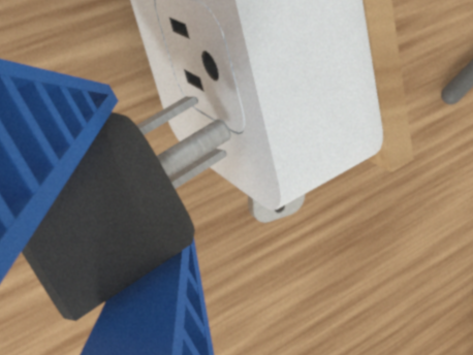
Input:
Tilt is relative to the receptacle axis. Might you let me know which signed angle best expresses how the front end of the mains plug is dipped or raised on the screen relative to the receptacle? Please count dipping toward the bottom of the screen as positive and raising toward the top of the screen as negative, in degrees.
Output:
-6°
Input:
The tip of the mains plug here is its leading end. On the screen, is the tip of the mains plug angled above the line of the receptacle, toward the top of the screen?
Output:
Yes
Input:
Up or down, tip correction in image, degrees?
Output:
Down 6°
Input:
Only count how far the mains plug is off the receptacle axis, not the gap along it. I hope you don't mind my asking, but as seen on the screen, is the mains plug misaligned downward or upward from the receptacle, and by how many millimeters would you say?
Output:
Downward, 14.2 mm
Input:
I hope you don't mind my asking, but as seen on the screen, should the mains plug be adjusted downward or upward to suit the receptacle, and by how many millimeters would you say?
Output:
Upward, 14.2 mm
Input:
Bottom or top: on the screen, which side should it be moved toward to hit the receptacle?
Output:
top
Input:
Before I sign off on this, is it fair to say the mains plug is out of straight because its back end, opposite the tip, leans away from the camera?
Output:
Yes
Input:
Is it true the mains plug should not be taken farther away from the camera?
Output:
No
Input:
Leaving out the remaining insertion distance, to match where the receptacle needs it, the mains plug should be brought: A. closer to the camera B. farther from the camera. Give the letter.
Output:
B
